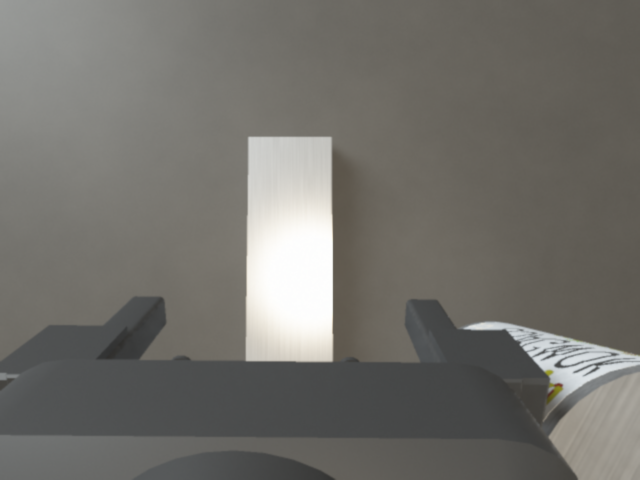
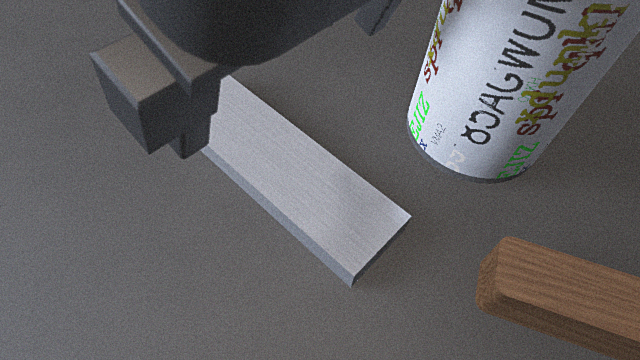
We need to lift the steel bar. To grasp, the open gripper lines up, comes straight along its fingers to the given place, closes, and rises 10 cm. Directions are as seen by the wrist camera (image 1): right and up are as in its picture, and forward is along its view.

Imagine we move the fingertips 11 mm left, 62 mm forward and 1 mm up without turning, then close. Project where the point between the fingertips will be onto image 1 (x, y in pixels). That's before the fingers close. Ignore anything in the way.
(272, 287)

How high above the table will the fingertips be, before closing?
7 mm

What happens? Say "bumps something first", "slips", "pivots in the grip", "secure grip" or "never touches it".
secure grip
